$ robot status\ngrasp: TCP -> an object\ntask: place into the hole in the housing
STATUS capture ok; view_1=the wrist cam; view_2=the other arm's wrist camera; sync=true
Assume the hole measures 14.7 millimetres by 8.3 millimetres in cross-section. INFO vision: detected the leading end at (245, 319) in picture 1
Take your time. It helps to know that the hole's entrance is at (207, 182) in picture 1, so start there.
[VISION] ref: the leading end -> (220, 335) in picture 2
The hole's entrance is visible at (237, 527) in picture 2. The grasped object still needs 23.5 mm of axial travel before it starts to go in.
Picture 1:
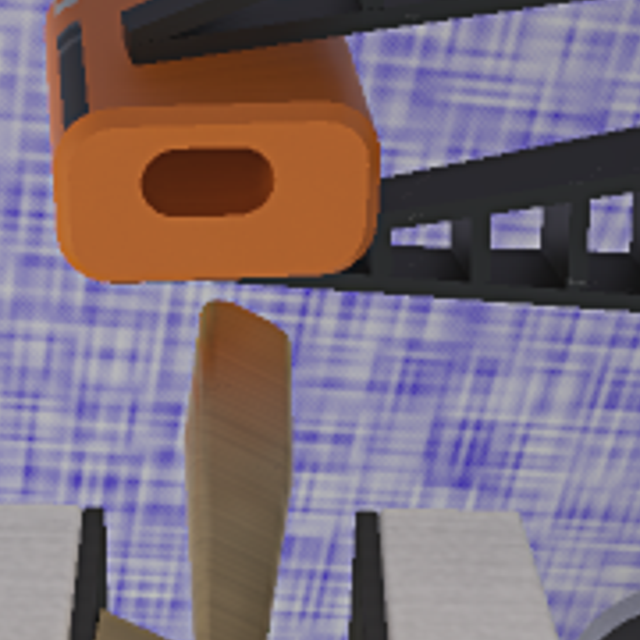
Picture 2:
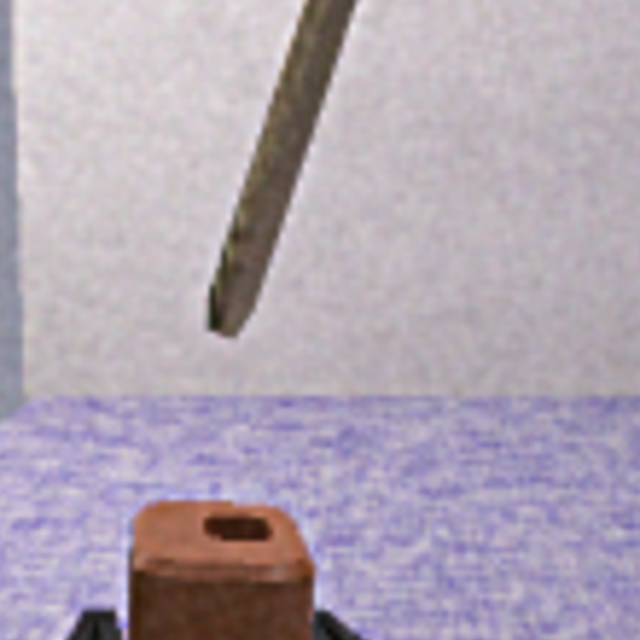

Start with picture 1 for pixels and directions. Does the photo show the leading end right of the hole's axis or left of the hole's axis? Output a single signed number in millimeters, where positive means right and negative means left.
1.3
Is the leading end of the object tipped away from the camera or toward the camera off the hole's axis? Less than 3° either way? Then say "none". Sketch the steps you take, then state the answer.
If it were straight, the object would be seen about 31° from end-on
It's seen about 15° from end-on
Its back end leans 31 - 15 = 16° toward the camera, so its leading end points away from the camera
So: away
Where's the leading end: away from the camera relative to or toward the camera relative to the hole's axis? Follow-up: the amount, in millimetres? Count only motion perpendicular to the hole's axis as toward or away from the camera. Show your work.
Picture 1: leading end at (245, 319), hole at (207, 182)
Picture 2: leading end at (220, 335), hole at (237, 527)
Let g be the gap along the axis, d the offset away from picture 1's camera, and s the offset to the right in picture 1
s ≈ 1.3 mm
In picture 1 it looks 14.1 mm out along the axis: 0.46 g + 0.89 d - 0.01 s = 14.1
In picture 2 it looks 22.5 mm out along the axis: 0.98 g - 0.05 d - 0.22 s = 22.5
Solving: g = 23.4 mm, d = 3.7 mm
So: away, 3.7 mm
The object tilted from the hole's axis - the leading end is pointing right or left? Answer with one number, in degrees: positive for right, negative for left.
4
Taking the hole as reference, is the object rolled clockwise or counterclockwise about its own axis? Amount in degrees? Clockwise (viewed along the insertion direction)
clockwise, 26°
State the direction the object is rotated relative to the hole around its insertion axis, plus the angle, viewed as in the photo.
clockwise, 26°
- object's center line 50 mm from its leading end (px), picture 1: (237, 481)
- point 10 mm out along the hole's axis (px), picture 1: (215, 226)
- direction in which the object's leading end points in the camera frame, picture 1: [0.02, -0.38, 0.93]
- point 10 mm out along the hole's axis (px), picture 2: (242, 447)
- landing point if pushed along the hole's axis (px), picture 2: (210, 530)
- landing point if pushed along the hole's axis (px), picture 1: (224, 209)
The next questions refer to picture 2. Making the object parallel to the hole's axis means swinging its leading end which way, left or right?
right
